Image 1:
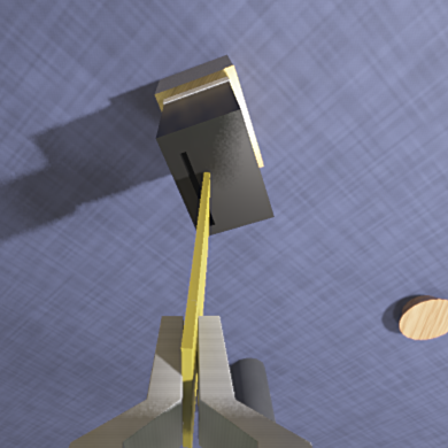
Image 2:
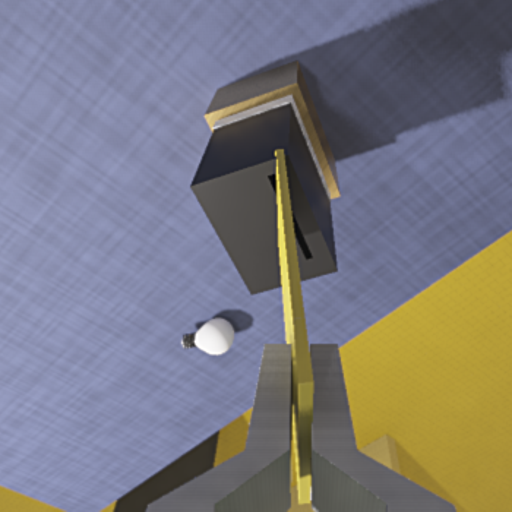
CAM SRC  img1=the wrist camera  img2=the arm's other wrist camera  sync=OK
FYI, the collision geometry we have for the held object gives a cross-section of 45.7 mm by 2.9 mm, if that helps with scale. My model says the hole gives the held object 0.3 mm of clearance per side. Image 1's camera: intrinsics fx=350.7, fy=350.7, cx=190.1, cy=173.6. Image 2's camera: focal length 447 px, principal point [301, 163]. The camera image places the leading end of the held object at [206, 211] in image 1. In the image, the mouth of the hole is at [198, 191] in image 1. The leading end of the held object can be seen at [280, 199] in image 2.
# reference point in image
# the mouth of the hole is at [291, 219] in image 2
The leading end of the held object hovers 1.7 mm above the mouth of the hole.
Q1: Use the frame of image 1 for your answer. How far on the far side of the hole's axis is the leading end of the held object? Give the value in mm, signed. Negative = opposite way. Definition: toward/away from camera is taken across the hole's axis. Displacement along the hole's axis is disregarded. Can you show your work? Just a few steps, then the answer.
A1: Image 1: tip at [206, 211], hole at [198, 191]
Image 2: tip at [280, 199], hole at [291, 219]
Let g be the gap along the axis, d the offset away from image 1's camera, and s the offset to the right in image 1
s ≈ 3.5 mm
In image 1 it looks 10.6 mm out along the axis: 0.51 g + 0.86 d - 0.02 s = 10.6
In image 2 it looks -8.0 mm out along the axis: 0.58 g - 0.81 d + 0.08 s = -8.0
Solving: g = 1.7 mm, d = 11.4 mm
So: 11.4

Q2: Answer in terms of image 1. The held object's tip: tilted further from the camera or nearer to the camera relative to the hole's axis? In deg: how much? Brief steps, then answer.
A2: Tip at [206, 211]
50 mm back along its center line: [199, 279]
If it were straight, that would be at [210, 280]
The difference has a component of 1.5 px nearer to the camera
At about 1.86 px/mm, that's 1.5 / 1.86 = 0.8 mm
Its rear end leans asin(0.8 / 50) = 1° that way, so its tip points further from the camera
So: 1° further

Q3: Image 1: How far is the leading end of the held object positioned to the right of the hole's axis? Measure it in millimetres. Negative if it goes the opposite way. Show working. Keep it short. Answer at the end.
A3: Tip at [206, 211], hole at [198, 191]
Gap along the axis ≈ 1.7 mm
Pushed straight in, it lands at [206, 209]
Its miss has a component of 6.7 px to the right
Scale that way ≈ 1.91 px/mm
Offset = 6.7 / 1.91 = 3.5 mm
So: 3.5

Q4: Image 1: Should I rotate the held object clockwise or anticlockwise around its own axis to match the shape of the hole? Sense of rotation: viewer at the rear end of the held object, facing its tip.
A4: Anticlockwise
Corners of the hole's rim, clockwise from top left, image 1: [179, 153], [186, 151], [215, 224], [209, 226]
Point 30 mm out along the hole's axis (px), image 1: [199, 225]
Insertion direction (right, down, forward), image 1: [0.00, -0.46, 0.89]
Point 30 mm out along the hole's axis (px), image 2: [290, 267]
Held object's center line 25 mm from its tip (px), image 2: [284, 237]
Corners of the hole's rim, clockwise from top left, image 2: [267, 175], [275, 173], [313, 257], [306, 259]
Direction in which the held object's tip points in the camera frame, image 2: [-0.09, -0.48, 0.87]
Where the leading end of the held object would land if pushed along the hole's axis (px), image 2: [281, 196]

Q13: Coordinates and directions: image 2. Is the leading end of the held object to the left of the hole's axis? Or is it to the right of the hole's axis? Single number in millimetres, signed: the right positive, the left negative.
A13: -4.8
